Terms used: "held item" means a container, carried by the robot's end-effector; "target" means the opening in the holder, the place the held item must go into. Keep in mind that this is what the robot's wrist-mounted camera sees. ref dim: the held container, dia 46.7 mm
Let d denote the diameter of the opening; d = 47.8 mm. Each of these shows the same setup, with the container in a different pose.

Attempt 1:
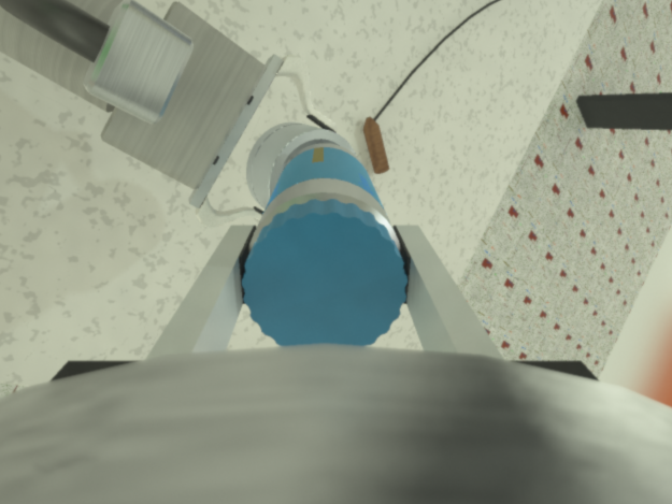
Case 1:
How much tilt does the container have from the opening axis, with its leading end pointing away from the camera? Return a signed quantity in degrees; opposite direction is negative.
+28
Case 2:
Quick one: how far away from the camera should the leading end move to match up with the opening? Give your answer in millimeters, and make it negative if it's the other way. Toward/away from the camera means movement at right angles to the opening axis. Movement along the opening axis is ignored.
+2
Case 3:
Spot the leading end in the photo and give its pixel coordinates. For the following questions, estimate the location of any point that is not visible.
(324, 188)
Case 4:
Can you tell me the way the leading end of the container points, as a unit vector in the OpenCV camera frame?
[0.00, -0.38, 0.92]

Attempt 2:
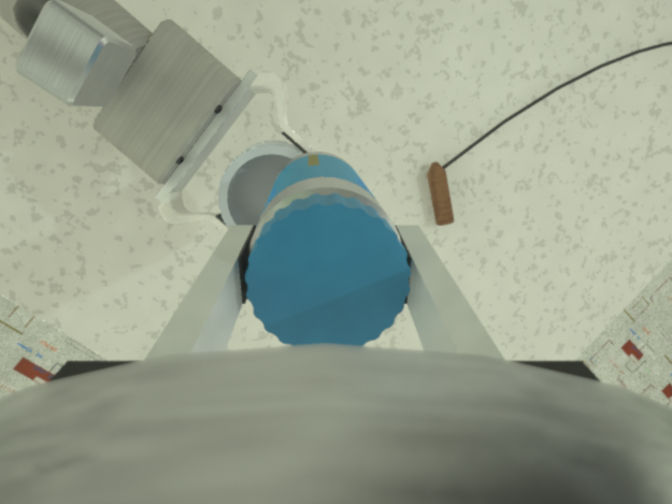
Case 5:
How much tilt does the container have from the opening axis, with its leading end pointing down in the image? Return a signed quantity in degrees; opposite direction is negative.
-1
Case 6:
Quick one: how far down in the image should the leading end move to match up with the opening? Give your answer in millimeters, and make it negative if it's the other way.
+2
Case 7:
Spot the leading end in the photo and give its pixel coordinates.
(317, 196)
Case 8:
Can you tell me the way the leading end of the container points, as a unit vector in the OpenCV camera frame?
[-0.04, -0.33, 0.94]

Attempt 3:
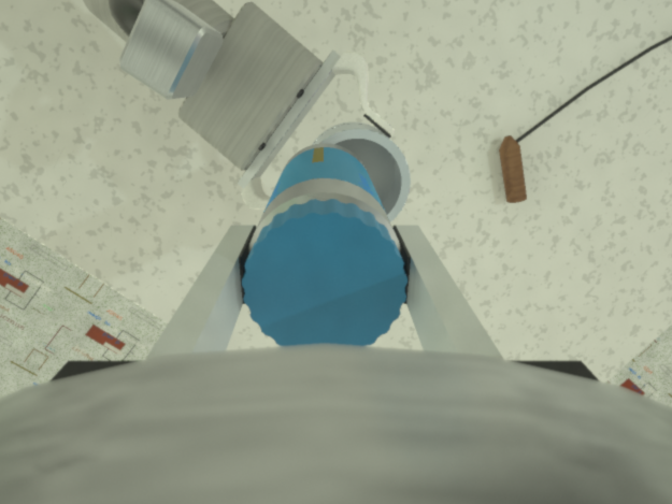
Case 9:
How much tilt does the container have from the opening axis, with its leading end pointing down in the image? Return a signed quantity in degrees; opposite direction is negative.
0
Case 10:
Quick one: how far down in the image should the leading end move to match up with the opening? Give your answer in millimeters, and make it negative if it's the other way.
-1
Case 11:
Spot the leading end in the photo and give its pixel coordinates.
(324, 188)
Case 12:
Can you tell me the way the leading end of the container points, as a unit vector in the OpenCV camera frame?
[0.00, -0.38, 0.92]

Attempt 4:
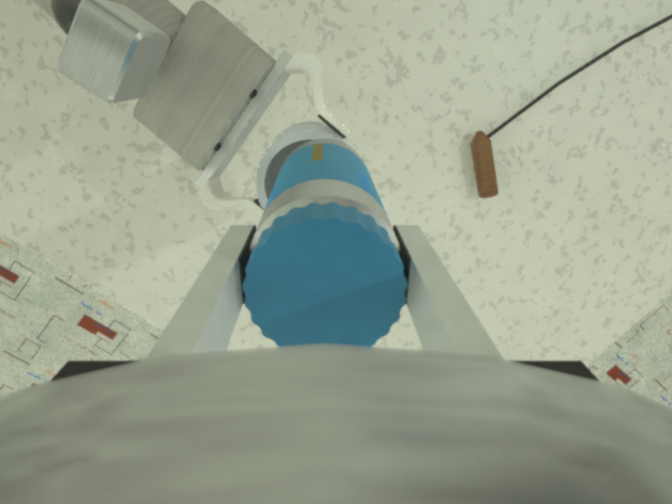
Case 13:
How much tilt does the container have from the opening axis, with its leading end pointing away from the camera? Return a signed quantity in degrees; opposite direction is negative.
0
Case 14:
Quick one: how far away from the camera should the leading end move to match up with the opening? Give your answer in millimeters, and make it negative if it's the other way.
+2
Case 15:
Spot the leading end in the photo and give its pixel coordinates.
(324, 183)
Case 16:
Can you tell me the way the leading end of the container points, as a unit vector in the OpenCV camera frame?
[0.00, -0.41, 0.91]

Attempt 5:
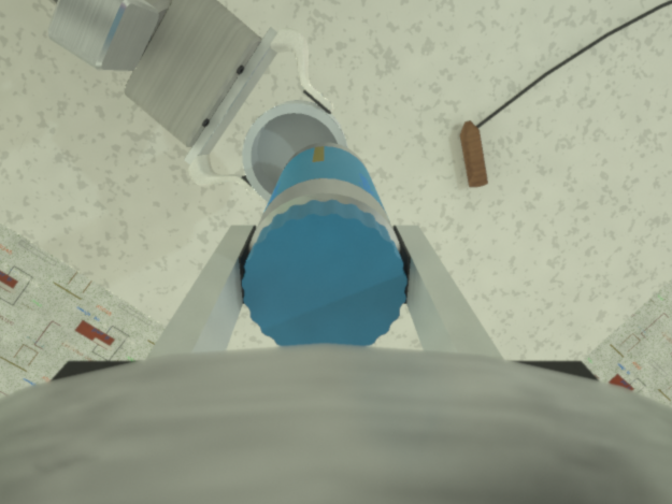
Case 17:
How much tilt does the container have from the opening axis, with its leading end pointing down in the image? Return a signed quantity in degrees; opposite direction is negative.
0
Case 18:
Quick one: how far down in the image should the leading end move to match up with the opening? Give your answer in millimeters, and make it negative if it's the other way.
-12
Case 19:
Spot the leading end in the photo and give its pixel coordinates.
(325, 187)
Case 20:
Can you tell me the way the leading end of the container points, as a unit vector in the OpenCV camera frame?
[0.00, -0.39, 0.92]

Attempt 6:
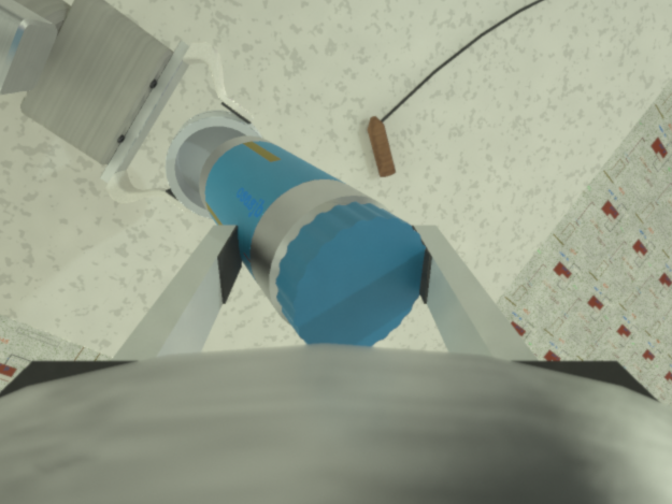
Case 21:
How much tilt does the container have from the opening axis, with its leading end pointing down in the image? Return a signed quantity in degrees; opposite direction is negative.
-2
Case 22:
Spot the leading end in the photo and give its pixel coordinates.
(246, 183)
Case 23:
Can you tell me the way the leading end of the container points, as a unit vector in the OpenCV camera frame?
[-0.47, -0.40, 0.79]

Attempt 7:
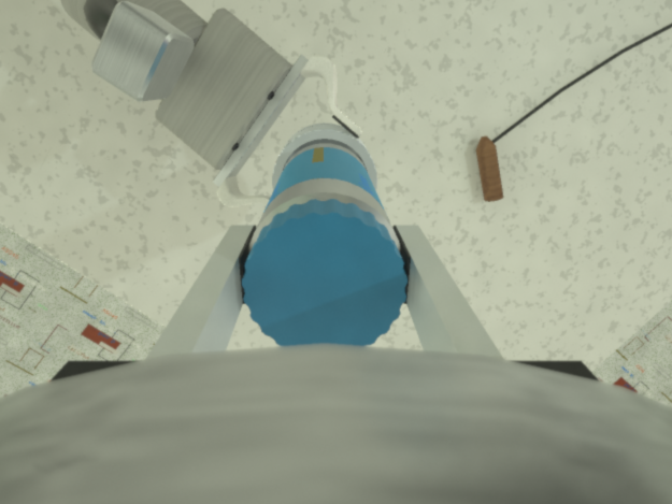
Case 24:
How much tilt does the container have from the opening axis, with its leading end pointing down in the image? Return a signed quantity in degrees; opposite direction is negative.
0
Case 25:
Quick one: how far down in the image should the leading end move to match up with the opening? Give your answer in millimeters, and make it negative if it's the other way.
0
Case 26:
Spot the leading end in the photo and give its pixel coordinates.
(324, 188)
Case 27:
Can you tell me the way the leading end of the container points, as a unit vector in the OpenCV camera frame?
[0.00, -0.38, 0.92]

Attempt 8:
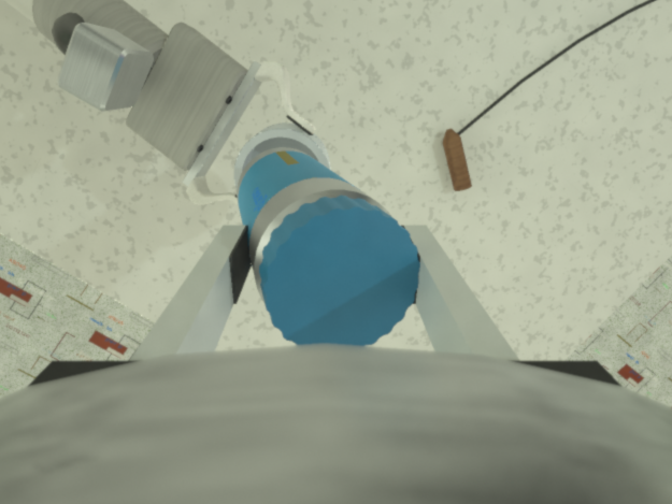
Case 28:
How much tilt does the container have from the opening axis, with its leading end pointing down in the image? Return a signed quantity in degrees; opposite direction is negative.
+1
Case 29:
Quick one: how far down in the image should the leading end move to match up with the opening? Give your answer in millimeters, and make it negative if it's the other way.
0
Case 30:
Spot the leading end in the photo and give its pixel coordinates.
(282, 192)
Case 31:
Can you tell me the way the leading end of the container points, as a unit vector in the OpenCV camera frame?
[-0.26, -0.35, 0.90]
